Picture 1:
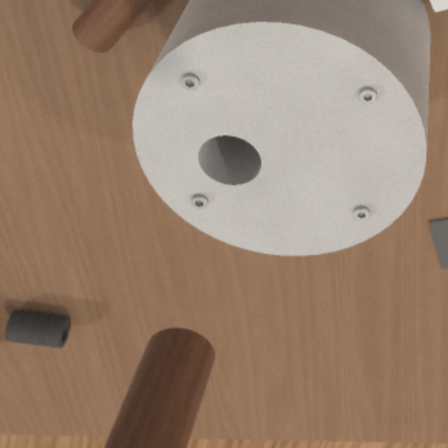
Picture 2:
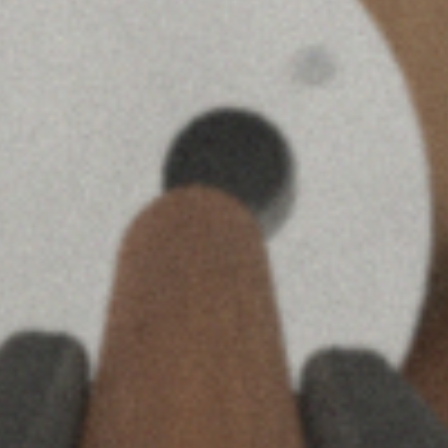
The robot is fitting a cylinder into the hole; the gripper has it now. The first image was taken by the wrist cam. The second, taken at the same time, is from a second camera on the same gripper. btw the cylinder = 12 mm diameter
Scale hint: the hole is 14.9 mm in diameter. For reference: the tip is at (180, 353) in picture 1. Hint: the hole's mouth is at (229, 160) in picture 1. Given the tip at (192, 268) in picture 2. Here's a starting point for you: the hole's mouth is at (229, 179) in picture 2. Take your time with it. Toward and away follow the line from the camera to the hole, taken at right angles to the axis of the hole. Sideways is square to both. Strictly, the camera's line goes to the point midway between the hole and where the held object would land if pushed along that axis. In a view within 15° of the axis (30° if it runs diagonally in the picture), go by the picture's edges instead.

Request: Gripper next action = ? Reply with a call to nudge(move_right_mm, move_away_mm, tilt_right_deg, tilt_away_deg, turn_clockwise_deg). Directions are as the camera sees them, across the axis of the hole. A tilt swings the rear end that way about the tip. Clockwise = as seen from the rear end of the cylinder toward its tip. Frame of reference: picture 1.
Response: nudge(-3.0, 4.0, 2, 5, 0)
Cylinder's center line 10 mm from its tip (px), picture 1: (164, 398)
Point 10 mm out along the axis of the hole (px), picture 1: (220, 188)
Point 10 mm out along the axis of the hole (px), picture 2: (232, 187)
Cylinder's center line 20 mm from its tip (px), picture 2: (192, 332)
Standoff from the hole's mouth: 57.6 mm
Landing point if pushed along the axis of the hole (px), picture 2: (188, 204)
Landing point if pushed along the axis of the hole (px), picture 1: (246, 151)
